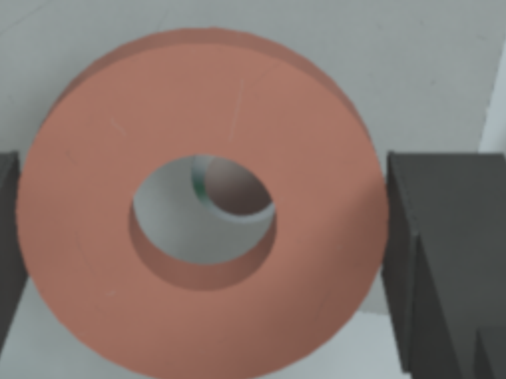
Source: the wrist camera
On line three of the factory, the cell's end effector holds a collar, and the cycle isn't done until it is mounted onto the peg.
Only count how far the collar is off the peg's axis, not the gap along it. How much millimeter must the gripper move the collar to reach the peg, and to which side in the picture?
4.5 mm to the right
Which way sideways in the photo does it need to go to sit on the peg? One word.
right
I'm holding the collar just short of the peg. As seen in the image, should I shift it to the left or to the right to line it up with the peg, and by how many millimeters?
To the right, 4.5 mm
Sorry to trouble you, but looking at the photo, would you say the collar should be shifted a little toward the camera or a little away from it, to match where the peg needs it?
away
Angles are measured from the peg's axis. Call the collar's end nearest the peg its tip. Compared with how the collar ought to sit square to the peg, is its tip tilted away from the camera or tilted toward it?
Away from the camera
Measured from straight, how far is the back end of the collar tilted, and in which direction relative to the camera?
2.1°, toward the camera
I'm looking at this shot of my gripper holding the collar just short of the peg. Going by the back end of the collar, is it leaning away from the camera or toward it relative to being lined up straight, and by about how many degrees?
Toward the camera, 2.1°
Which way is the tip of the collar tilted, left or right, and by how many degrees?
Left, 1.9 degrees
